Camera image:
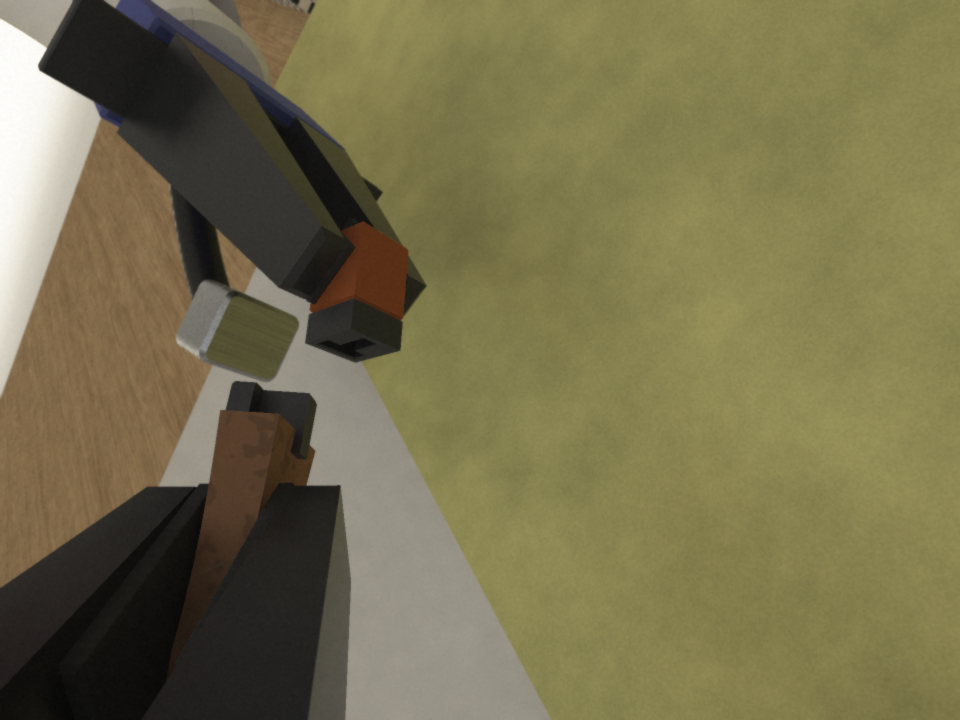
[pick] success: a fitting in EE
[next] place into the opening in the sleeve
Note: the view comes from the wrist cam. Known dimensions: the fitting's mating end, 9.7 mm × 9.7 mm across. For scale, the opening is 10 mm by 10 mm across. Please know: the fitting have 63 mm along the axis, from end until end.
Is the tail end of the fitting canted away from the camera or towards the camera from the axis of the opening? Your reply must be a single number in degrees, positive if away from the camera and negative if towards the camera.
-2
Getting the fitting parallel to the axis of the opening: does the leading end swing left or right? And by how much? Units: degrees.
left, 3°
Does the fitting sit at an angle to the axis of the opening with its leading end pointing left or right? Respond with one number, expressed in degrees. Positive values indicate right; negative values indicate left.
+3
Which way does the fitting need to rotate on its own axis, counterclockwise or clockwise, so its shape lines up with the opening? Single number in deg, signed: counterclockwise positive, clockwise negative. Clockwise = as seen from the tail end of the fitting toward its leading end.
+36
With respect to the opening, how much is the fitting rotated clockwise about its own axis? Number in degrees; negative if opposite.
+36
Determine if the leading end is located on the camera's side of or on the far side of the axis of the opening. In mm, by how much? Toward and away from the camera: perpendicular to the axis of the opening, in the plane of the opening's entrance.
camera's side, 33 mm
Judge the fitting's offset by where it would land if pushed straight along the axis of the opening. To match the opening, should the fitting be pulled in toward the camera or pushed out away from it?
Pushed out
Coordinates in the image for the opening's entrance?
(353, 347)
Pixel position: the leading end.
(279, 395)
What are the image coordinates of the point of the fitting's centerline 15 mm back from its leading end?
(257, 503)
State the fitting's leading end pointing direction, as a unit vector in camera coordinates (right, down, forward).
[0.08, -0.92, 0.39]
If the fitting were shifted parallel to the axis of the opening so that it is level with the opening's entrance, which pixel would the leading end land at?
(299, 262)
